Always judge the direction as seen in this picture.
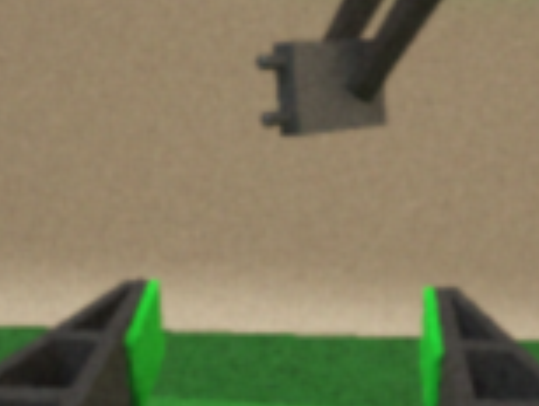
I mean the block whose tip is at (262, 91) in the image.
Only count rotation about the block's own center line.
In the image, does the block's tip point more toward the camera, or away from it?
Toward
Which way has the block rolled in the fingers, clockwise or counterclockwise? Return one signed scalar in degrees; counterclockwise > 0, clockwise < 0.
20
